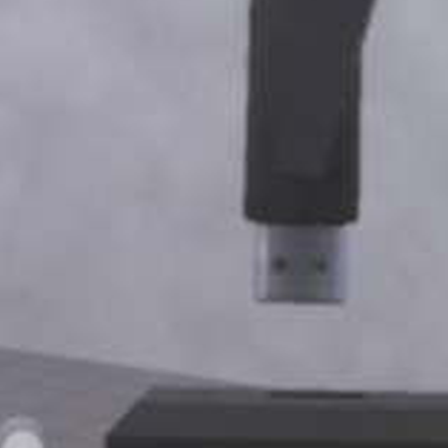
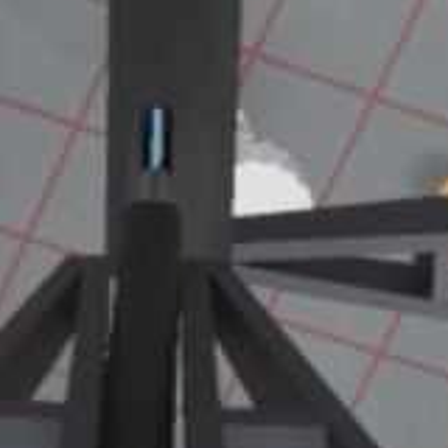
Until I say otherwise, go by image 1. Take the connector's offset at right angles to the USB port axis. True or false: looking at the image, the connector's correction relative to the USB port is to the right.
True
